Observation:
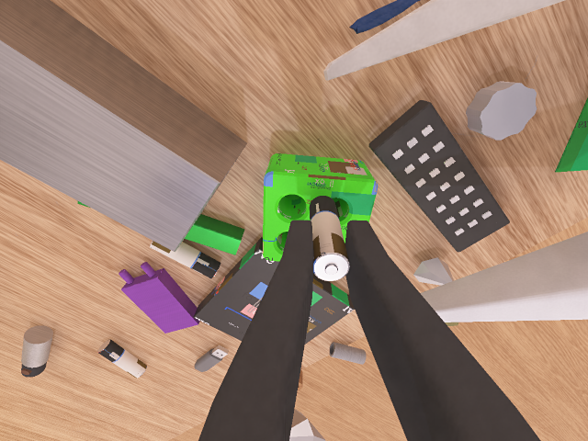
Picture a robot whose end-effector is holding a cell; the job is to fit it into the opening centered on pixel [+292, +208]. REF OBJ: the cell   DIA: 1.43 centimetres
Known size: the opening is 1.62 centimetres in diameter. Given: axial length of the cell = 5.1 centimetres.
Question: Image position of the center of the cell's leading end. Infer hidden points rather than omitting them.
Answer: [322, 207]
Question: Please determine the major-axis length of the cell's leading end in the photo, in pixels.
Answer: 26
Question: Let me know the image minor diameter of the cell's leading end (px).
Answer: 23
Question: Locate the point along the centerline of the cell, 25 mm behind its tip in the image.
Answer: [326, 232]
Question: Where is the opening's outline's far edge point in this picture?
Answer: [293, 221]
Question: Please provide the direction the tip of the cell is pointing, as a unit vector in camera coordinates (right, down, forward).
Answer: [0.02, -0.52, 0.86]
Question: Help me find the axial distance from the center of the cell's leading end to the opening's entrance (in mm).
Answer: 2.7
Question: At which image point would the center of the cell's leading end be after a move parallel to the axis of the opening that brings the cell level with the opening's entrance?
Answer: [322, 204]
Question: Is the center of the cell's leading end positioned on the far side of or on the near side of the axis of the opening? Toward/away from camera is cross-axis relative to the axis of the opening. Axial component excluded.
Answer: near side
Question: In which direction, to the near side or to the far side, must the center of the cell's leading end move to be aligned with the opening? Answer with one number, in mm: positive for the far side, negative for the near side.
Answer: 1.7
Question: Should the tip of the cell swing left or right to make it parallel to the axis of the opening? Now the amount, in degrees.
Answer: 0°
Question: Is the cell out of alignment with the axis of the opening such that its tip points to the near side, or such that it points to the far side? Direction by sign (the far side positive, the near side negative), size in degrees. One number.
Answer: 0
